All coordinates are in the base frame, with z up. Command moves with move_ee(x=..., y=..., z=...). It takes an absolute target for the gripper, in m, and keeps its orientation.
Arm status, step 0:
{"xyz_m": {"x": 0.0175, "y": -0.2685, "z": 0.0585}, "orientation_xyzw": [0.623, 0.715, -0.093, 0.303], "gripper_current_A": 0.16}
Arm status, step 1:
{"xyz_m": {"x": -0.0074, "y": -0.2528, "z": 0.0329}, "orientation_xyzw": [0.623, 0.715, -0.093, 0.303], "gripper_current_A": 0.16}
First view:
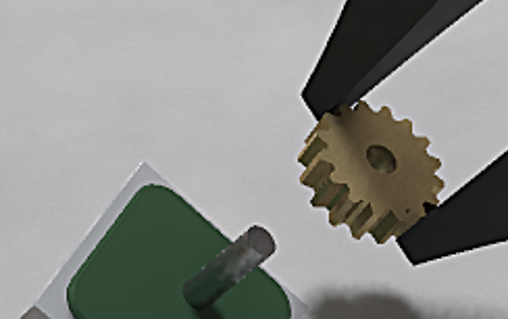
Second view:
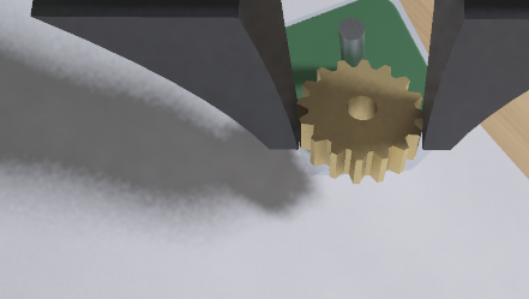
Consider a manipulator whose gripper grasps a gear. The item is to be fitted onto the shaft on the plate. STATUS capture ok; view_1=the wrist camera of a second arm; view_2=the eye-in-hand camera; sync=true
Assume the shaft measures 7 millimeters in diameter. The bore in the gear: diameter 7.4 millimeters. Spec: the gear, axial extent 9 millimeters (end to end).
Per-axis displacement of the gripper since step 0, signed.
{"x": -0.0249, "y": 0.0157, "z": -0.0256}

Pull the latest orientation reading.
[0.623, 0.715, -0.093, 0.303]

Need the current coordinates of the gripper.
{"x": -0.0074, "y": -0.2528, "z": 0.0329}
